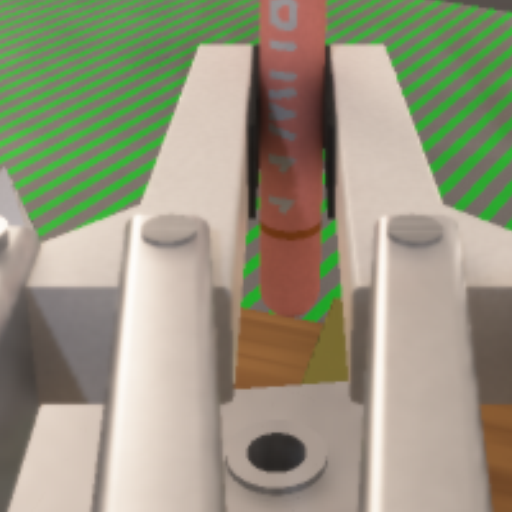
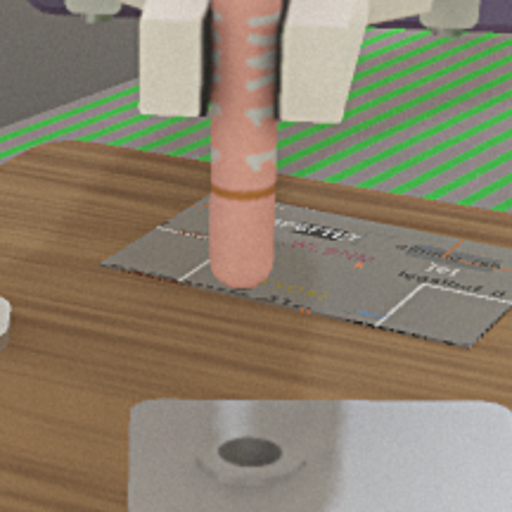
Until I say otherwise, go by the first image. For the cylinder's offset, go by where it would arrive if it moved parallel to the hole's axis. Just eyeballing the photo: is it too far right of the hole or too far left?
It's too far right.
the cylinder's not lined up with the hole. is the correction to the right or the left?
to the left
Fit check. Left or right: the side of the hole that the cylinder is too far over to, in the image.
Right
